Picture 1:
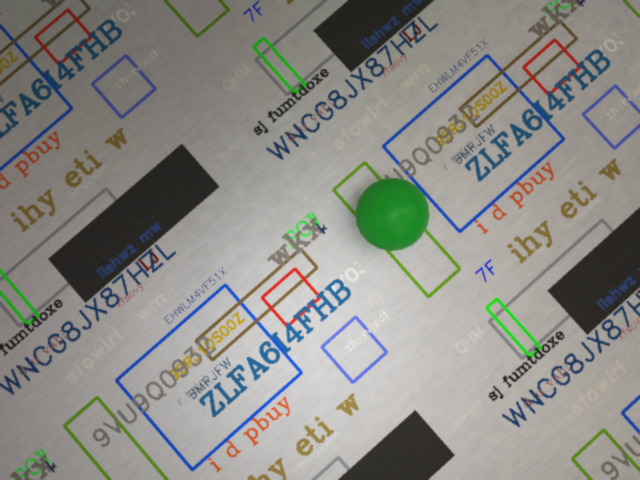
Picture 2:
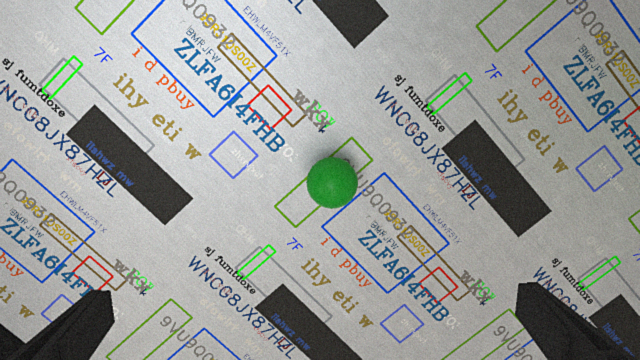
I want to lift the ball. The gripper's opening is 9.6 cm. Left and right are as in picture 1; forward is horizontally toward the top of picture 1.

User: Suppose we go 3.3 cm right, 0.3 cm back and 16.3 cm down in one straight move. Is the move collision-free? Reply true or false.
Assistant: true
